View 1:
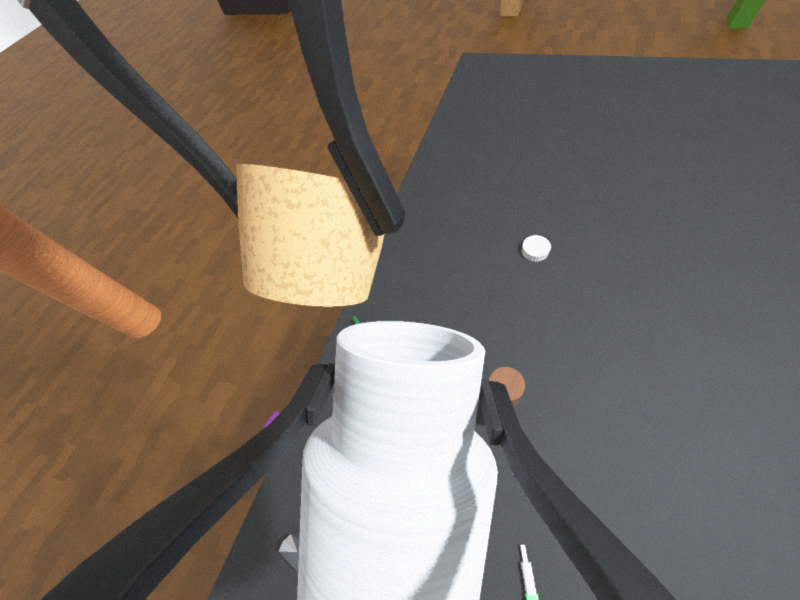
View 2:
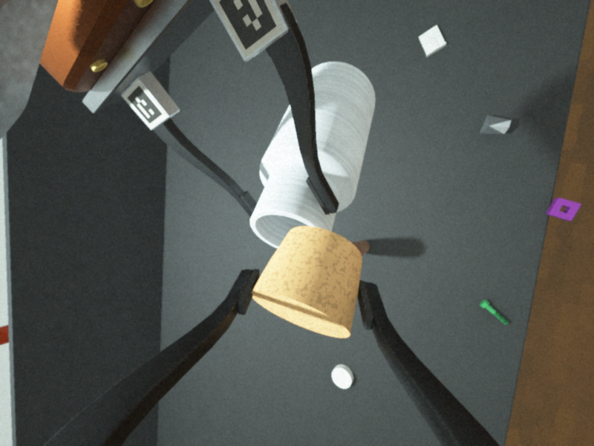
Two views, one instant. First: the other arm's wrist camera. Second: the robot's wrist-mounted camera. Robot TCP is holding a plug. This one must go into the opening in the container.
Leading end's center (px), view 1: [309, 288]
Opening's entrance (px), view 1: [410, 339]
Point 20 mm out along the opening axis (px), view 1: [417, 262]
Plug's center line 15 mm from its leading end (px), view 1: [314, 226]
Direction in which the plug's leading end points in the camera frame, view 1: [-0.15, 0.96, 0.23]
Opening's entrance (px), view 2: [288, 235]
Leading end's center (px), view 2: [323, 249]
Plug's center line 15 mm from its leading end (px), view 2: [309, 286]
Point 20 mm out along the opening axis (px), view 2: [274, 274]
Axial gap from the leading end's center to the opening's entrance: 0.0117 m
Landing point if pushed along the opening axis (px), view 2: [330, 223]
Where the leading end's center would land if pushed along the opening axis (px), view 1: [307, 335]
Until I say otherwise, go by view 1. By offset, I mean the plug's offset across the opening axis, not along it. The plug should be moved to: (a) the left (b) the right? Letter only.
b
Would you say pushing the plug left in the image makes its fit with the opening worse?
Yes
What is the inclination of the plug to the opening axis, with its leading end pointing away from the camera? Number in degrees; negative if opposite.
3.9
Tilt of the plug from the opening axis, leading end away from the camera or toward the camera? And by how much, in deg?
3.9° away
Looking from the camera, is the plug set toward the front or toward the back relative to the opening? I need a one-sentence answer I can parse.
It is set toward the front.
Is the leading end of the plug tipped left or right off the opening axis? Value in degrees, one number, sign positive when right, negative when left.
-3.7
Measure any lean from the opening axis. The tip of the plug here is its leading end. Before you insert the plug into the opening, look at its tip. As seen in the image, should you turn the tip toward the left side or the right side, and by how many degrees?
The right side, 3.7 degrees
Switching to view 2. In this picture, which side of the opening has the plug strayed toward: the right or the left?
It has strayed toward the right.
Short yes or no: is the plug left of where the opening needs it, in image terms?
No
